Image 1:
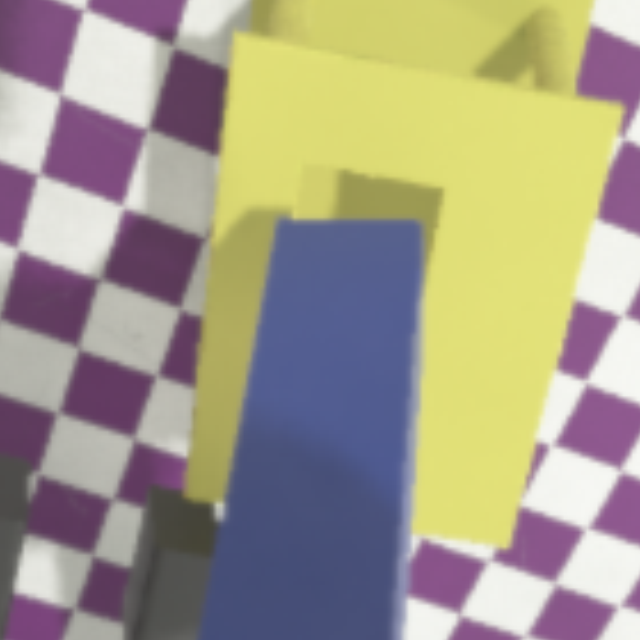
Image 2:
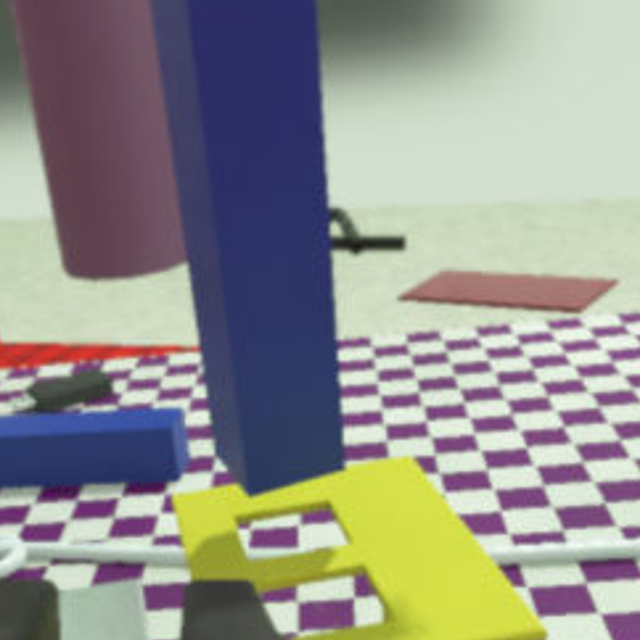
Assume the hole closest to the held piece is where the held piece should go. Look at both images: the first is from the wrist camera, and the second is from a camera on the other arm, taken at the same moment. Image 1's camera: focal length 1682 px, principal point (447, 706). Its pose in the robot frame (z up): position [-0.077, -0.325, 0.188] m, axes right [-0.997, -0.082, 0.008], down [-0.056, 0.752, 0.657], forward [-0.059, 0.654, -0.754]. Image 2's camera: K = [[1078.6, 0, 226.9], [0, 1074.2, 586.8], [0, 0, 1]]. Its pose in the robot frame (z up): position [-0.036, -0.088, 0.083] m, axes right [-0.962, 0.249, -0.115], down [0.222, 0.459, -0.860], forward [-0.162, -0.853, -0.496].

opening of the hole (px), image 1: (362, 242)
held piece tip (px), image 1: (352, 283)
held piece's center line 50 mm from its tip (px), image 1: (315, 585)
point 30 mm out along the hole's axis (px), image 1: (353, 373)
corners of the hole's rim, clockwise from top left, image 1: (302, 163), (443, 189), (418, 316), (284, 293)
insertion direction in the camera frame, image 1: [-0.01, -0.66, 0.75]
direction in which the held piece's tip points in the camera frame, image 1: [0.03, -0.72, 0.69]
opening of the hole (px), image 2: (290, 528)
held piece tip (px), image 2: (278, 461)
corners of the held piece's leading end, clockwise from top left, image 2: (214, 453), (305, 428), (346, 470), (248, 498)
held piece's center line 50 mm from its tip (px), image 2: (242, 120)
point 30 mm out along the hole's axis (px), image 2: (272, 346)
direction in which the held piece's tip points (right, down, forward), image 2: [0.12, 0.81, 0.58]
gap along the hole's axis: 12 mm
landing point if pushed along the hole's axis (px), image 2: (285, 527)
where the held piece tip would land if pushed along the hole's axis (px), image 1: (356, 236)

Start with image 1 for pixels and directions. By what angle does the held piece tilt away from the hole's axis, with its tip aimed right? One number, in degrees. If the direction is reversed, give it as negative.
1

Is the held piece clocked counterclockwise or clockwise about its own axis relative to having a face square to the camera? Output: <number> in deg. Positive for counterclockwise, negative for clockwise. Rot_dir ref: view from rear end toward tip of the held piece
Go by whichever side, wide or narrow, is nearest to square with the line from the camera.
8

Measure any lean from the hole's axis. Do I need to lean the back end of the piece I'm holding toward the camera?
Yes.

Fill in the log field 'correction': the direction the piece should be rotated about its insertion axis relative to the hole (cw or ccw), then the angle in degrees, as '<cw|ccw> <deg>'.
cw 11
